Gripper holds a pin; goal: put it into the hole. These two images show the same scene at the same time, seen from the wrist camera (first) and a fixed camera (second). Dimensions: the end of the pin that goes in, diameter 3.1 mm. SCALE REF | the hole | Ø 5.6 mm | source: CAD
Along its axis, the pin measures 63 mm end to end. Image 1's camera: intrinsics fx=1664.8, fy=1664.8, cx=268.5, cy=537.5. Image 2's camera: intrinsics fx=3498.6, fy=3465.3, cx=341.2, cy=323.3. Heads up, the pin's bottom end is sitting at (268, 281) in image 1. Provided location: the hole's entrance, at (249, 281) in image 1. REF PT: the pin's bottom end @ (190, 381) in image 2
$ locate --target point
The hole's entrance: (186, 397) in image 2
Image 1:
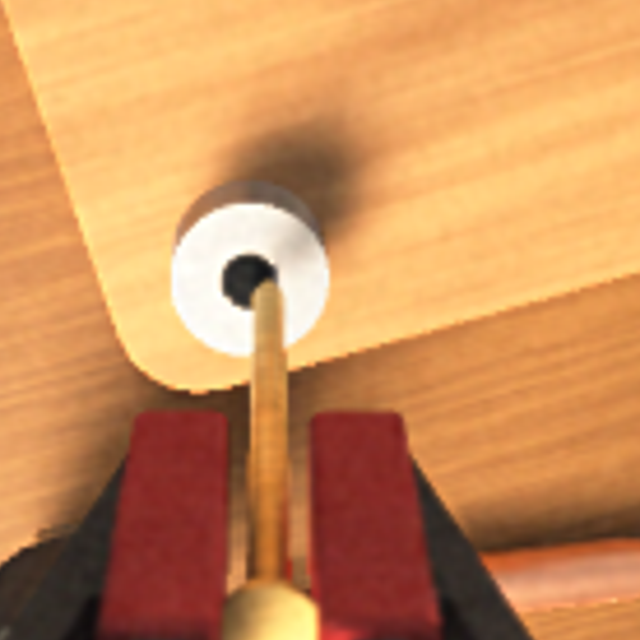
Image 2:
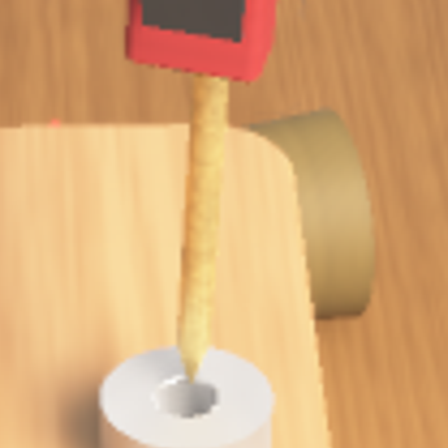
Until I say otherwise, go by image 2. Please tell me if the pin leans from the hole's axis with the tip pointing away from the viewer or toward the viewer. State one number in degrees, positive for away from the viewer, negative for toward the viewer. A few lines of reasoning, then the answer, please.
Tip at (190, 381)
30 mm back along its center line: (208, 111)
If it were straight, that would be at (195, 102)
The difference has a component of 8.1 px toward the viewer
At about 6.39 px/mm, that's 8.1 / 6.39 = 1.3 mm
Its tail end leans asin(1.3 / 30) = 2° that way, so its tip points away from the viewer
So: 2

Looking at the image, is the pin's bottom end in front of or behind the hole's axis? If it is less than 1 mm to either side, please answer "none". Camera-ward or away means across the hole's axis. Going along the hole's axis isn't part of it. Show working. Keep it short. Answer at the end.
Image 2: tip at (190, 381), hole at (186, 397)
Image 1: tip at (268, 281), hole at (249, 281)
Let g be the gap along the axis, d the offset away from image 2's camera, and s the offset to the right in image 2
s ≈ 0.3 mm
In image 2 it looks 1.4 mm out along the axis: 0.79 g + 0.61 d = 1.4
In image 1 it looks 1.9 mm across the axis (right is positive): 0.99 d + 0.15 s = 1.9
Solving: g = 0.3 mm, d = 1.9 mm
So: behind

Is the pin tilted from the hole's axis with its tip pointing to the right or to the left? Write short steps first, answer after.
Tip at (190, 381)
30 mm back along its center line: (208, 111)
If it were straight, that would be at (195, 102)
The difference has a component of 13.1 px to the right
At about 11.84 px/mm, that's 13.1 / 11.84 = 1.1 mm
Its tail end leans asin(1.1 / 30) = 2° that way, so its tip points to the left
So: left

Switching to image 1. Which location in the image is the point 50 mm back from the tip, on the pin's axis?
(268, 534)

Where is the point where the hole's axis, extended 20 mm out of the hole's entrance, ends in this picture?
(255, 354)

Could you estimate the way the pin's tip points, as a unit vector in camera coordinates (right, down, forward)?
[0.00, -0.49, 0.87]

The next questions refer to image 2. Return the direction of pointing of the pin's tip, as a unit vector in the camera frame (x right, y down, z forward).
[-0.08, 0.78, 0.63]

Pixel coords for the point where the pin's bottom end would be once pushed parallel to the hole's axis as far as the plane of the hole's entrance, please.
(190, 384)

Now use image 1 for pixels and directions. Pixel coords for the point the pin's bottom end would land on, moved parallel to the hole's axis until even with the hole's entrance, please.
(268, 280)

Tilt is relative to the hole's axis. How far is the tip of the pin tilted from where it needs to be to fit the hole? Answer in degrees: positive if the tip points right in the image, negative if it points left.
+2°
